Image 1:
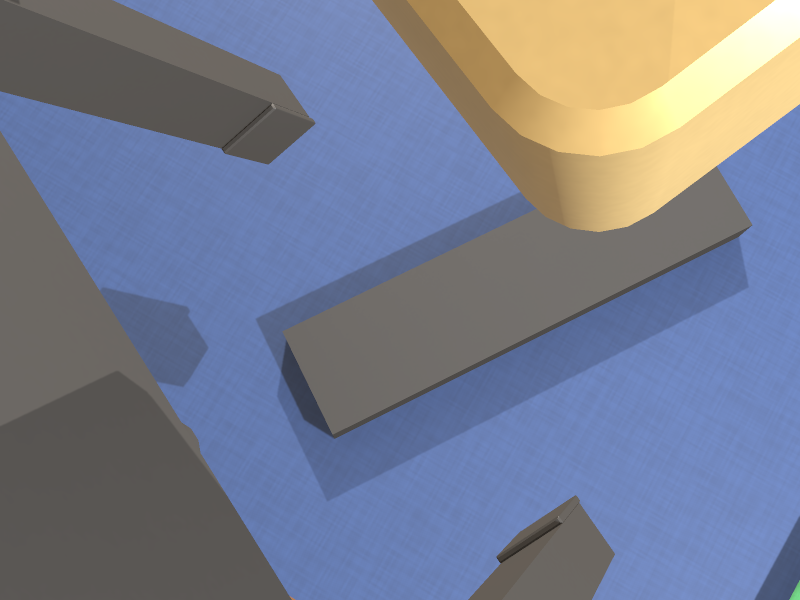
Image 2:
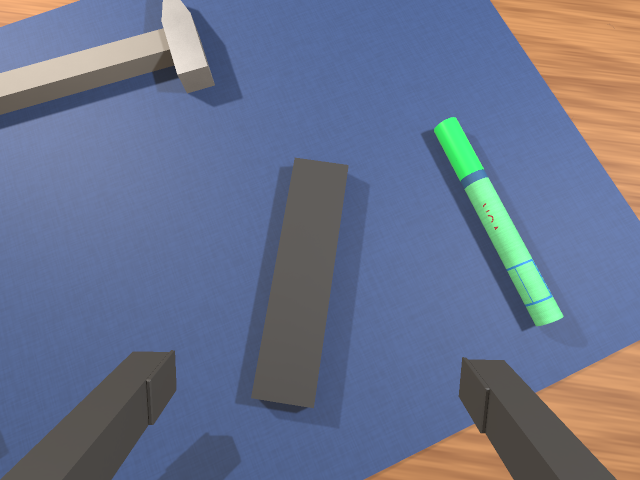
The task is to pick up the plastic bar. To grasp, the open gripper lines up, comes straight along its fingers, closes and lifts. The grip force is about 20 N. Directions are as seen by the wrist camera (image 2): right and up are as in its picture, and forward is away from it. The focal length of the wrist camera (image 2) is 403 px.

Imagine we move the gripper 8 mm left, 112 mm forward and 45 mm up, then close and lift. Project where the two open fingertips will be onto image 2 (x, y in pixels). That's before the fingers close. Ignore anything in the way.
(228, 234) and (381, 238)

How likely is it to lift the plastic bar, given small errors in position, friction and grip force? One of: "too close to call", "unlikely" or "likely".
unlikely
